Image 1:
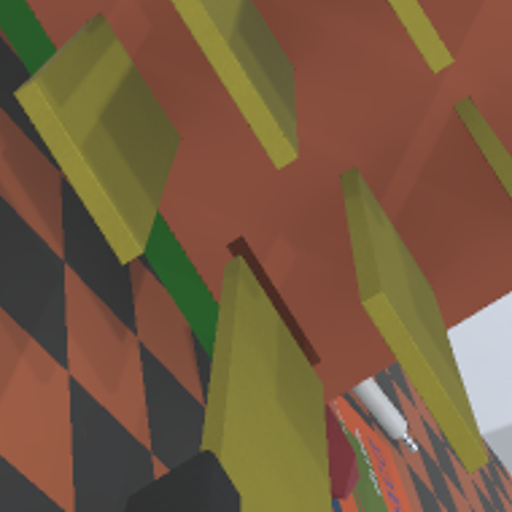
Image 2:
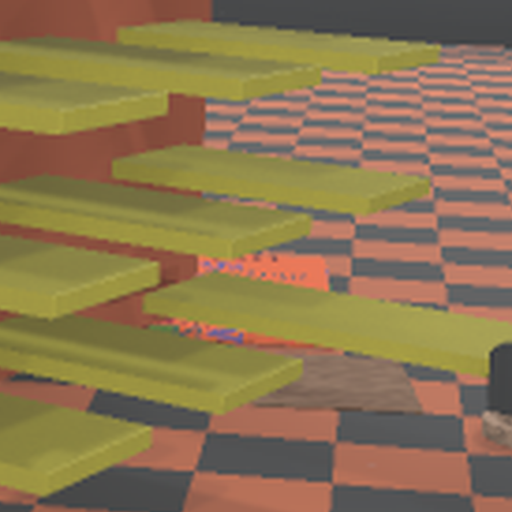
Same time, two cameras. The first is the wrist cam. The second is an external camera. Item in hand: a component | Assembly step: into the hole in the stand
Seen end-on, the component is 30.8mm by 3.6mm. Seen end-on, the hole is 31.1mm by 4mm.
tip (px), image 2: [179, 290]
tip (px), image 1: [273, 323]
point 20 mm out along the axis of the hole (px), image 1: [273, 351]
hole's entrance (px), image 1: [273, 303]
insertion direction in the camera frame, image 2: [-0.85, -0.14, 0.51]
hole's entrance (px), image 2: [143, 284]
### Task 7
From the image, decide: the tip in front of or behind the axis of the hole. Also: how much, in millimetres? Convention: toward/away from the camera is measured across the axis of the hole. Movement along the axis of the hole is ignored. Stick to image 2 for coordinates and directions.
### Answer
0.0 mm
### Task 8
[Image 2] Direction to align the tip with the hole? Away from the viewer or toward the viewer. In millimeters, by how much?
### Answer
0.0 mm
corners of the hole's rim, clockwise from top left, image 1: [225, 245], [242, 235], [321, 361], [305, 371]
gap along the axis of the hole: 8.9 mm
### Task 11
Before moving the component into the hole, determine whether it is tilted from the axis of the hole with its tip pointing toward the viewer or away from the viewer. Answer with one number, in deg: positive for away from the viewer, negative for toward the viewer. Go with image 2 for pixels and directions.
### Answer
0
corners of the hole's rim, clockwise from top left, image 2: [106, 287], [180, 264], [179, 281], [105, 306]
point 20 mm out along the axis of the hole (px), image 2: [223, 299]
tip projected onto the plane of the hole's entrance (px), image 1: [274, 303]
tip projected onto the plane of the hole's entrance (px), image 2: [144, 284]
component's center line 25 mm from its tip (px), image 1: [272, 390]
